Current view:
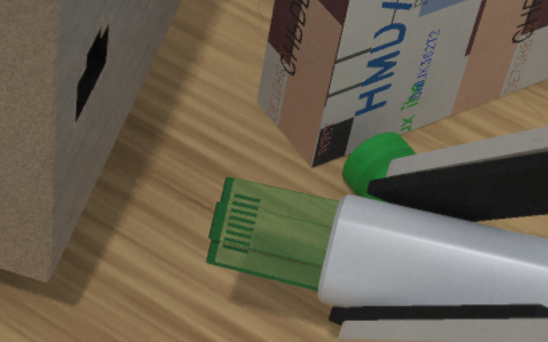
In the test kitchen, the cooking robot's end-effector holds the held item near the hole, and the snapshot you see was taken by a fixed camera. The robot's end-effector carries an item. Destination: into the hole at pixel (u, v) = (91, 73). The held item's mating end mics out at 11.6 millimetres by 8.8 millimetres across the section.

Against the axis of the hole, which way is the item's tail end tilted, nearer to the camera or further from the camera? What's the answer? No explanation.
Nearer
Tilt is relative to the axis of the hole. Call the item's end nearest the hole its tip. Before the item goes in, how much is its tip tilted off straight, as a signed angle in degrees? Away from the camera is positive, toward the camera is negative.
+4°
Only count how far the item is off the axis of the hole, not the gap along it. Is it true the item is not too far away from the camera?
No
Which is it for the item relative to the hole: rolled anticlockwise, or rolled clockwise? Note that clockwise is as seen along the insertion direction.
Anticlockwise
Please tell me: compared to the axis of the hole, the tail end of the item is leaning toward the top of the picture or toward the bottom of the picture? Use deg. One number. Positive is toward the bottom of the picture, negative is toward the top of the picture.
-3
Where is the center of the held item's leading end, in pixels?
(220, 219)
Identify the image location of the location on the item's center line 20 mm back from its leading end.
(373, 256)
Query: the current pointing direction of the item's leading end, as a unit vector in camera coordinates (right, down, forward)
[-0.90, -0.22, 0.36]
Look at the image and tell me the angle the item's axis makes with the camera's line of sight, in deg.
80
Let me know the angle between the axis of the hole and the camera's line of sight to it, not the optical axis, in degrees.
78
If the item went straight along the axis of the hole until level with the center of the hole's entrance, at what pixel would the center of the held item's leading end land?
(76, 178)
